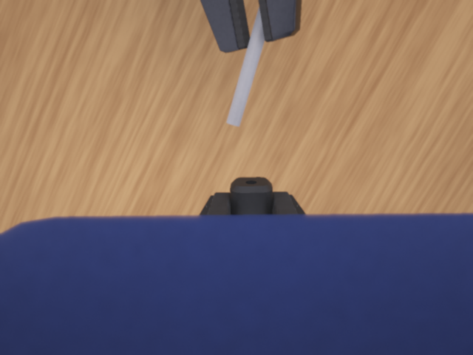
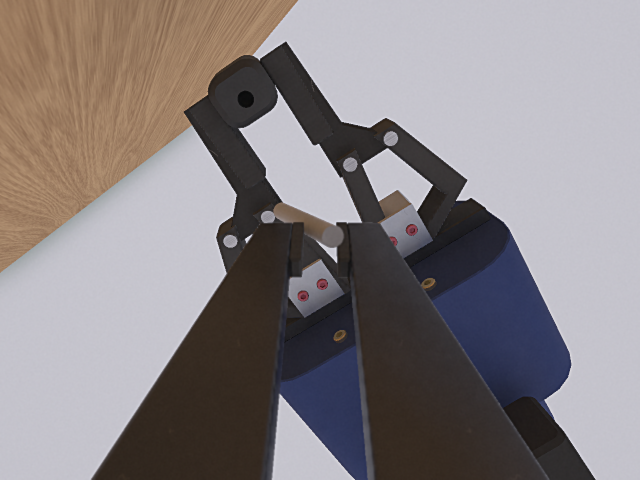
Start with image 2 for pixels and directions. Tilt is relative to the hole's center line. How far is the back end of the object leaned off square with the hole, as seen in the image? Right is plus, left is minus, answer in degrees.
13°
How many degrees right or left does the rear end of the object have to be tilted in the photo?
13° left.
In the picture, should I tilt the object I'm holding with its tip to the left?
No
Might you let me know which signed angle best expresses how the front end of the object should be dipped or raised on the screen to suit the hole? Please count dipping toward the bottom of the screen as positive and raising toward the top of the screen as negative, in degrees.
-12°
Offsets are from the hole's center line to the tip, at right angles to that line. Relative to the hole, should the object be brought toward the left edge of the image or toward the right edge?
It should be brought toward the left edge.
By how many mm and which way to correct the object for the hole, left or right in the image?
7.7 mm left
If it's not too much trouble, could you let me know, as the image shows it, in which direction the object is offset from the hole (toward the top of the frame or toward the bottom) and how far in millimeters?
Toward the bottom of the frame, 23.9 mm
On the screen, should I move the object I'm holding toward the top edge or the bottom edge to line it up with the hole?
top
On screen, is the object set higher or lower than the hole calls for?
lower
